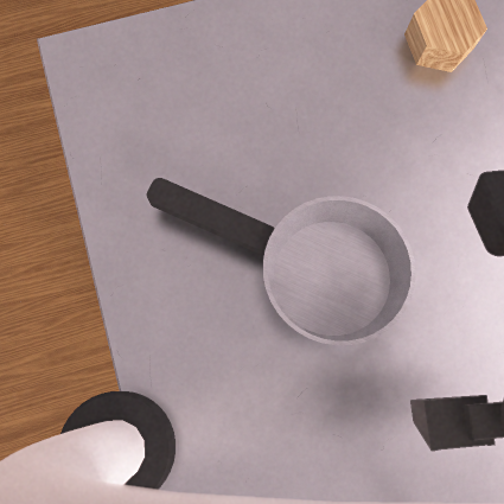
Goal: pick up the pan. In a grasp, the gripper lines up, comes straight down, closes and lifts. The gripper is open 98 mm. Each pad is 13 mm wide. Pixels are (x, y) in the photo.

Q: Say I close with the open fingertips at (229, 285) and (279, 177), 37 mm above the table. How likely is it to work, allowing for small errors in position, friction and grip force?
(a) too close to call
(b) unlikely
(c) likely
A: a
